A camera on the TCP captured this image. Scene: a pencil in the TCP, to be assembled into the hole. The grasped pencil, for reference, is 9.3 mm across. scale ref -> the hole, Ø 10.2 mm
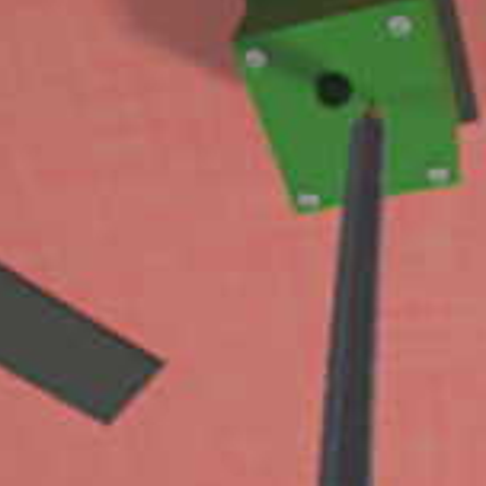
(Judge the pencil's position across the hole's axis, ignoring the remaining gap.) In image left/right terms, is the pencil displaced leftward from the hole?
No
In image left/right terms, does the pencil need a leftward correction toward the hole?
Yes
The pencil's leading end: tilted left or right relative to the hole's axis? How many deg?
left, 1.2°
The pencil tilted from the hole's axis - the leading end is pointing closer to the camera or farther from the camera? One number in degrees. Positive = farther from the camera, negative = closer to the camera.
-4.8
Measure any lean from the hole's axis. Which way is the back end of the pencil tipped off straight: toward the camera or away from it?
The back end is tipped away from the camera.
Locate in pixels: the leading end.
[372, 100]
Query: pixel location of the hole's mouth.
[332, 90]
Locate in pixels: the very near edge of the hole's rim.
[335, 72]
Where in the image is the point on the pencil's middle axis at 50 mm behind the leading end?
[361, 233]
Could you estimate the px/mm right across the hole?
4.0
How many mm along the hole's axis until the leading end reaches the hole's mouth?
0.2 mm
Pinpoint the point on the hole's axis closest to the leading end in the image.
[332, 90]
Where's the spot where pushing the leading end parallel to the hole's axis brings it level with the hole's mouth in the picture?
[372, 99]
